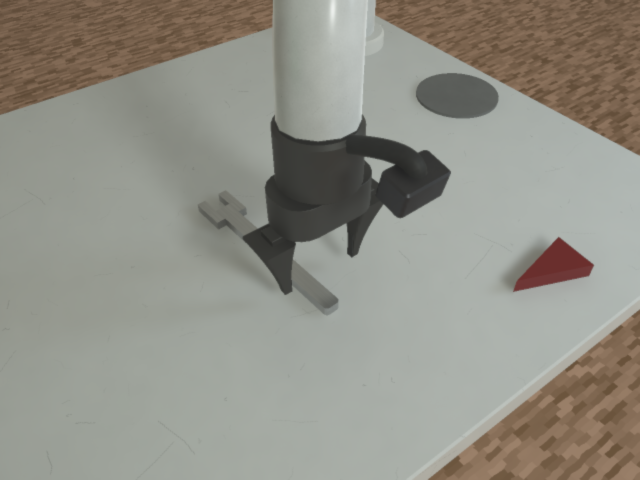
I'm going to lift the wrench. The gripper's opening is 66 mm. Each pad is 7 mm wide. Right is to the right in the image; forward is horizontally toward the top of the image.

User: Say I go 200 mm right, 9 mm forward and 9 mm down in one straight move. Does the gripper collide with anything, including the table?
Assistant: Yes
